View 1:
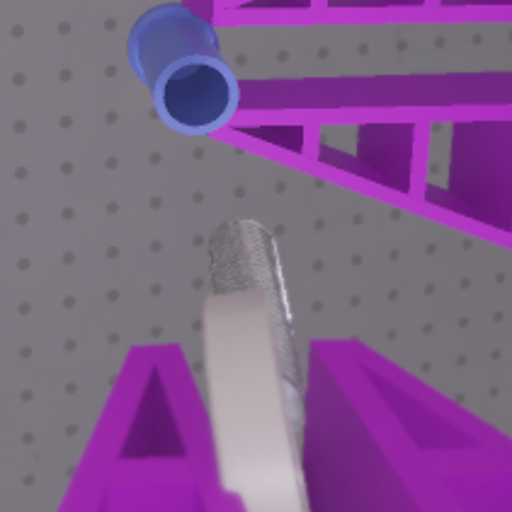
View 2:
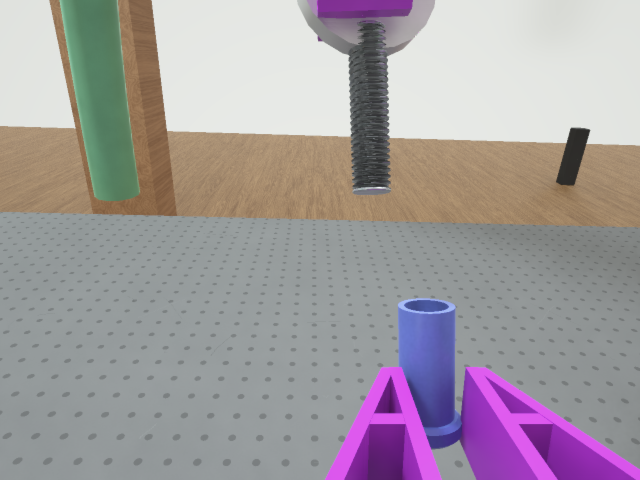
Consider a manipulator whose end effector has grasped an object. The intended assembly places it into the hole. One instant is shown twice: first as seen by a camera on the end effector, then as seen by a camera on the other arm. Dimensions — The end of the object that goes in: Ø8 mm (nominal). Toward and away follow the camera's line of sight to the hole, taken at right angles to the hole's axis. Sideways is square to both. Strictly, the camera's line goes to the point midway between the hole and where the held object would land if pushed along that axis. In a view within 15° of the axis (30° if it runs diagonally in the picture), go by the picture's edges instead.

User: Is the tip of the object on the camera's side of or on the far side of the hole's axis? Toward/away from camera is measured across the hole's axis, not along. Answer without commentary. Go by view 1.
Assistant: far side
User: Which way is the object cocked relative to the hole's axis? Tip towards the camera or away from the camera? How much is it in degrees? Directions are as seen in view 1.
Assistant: away, 4 degrees
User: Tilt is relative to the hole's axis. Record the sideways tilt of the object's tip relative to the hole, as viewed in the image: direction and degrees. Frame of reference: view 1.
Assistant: Right, 7°
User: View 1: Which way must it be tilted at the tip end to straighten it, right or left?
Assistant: left
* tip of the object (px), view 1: [241, 247]
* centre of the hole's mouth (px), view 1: [196, 95]
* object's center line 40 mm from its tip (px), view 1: [266, 462]
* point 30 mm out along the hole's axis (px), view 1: [237, 176]
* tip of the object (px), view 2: [371, 192]
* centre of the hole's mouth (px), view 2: [426, 305]
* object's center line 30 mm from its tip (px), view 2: [367, 43]
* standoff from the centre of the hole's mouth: 24 mm
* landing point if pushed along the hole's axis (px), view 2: [373, 310]
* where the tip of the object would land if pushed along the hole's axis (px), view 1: [208, 171]
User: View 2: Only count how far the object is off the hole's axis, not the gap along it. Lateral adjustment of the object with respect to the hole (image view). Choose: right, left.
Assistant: Right
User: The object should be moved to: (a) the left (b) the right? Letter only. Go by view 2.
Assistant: b
